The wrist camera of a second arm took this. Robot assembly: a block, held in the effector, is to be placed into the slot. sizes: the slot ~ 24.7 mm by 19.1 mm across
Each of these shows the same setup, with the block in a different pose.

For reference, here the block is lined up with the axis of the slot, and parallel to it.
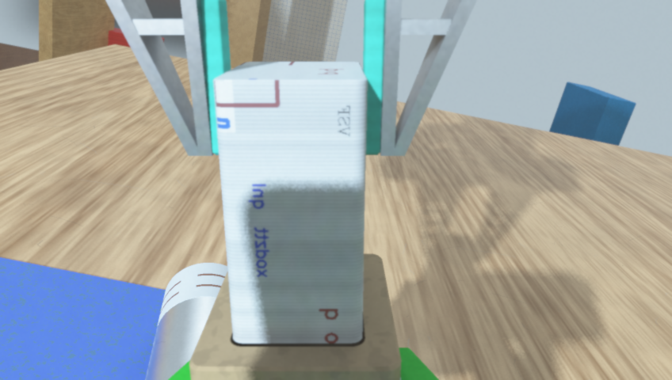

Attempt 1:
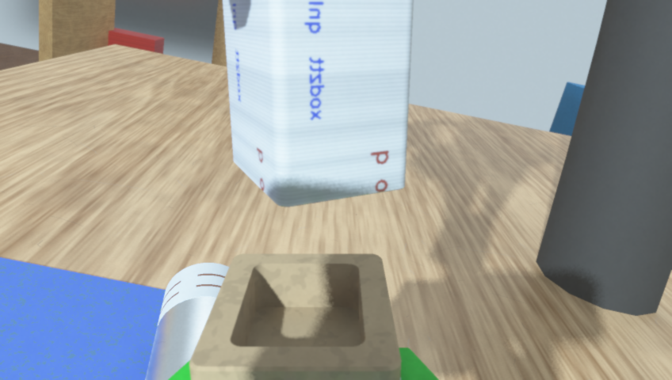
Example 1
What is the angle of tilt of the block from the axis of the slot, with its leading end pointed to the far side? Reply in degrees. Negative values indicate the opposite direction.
0.0

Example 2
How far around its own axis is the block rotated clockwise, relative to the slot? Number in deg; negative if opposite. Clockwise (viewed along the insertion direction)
-24.8

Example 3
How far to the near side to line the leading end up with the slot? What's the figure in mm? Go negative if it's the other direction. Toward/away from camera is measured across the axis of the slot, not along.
0
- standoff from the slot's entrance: 21 mm

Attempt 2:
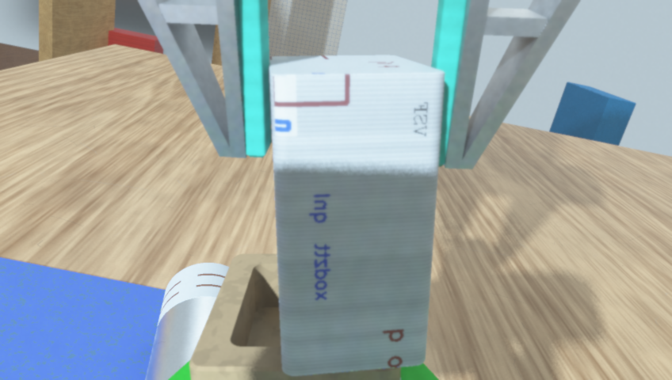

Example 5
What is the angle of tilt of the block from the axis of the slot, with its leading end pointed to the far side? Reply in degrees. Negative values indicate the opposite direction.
0.0

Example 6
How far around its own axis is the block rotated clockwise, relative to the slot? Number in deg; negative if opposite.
-7.4

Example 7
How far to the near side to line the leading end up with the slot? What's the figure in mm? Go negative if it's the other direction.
-8
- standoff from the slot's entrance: 2 mm

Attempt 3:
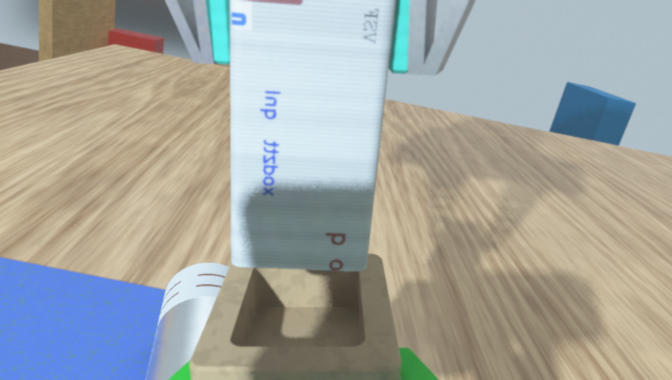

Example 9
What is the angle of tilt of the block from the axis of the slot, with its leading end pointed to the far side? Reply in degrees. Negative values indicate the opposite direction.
+3.2

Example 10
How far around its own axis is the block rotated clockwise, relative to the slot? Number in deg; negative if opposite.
-3.0

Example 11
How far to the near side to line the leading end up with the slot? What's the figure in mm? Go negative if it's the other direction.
0
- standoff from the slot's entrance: 12 mm

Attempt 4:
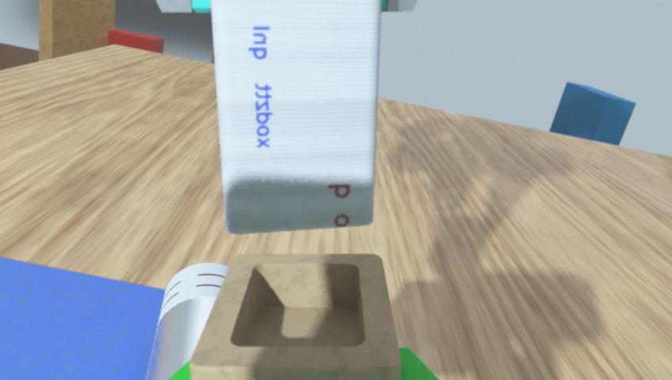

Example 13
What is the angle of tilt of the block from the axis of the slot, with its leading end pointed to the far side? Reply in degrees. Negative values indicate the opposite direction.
0.0

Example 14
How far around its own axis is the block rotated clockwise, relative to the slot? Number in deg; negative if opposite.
-11.0

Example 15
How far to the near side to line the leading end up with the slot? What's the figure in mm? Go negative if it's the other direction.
-4
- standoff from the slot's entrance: 19 mm

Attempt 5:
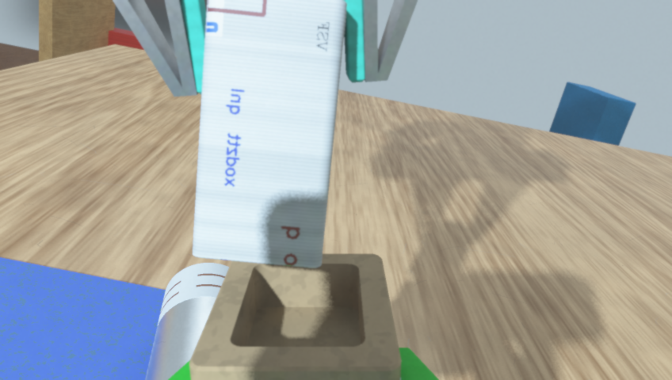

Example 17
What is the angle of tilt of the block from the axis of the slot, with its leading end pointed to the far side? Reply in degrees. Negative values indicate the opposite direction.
-9.7

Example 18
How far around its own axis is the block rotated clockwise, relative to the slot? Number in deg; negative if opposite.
-0.2

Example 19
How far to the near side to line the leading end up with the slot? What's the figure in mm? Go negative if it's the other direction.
+4
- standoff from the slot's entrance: 9 mm

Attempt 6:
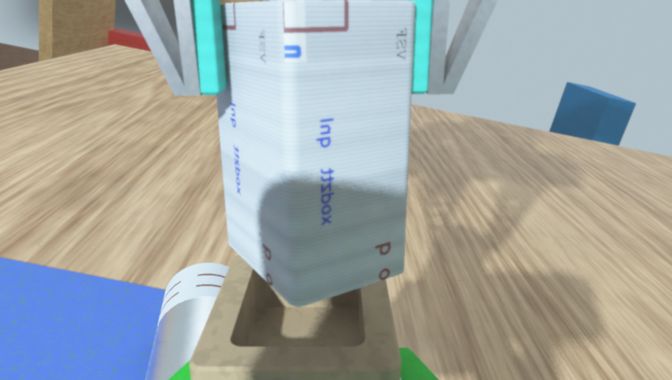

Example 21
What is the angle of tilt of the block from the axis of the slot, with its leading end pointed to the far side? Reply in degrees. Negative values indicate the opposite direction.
0.0

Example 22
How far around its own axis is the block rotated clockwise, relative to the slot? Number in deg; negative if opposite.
-32.0

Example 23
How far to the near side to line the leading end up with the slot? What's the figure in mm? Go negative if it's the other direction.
-2
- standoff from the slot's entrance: 9 mm

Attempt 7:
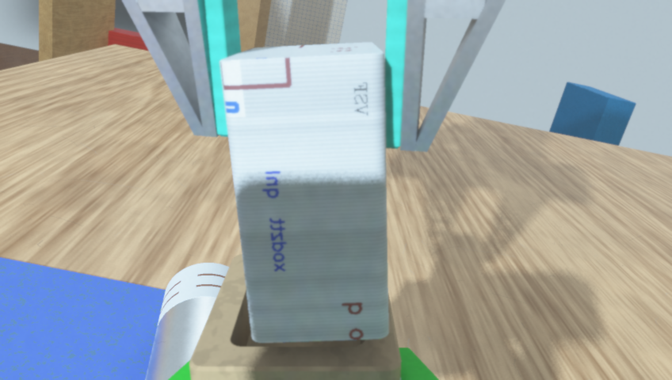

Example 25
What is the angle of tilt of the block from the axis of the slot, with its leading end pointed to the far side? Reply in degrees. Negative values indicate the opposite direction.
-0.4

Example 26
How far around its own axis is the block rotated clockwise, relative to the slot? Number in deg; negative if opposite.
+0.6

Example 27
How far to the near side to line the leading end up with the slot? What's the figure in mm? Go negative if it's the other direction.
-4
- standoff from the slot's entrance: 3 mm
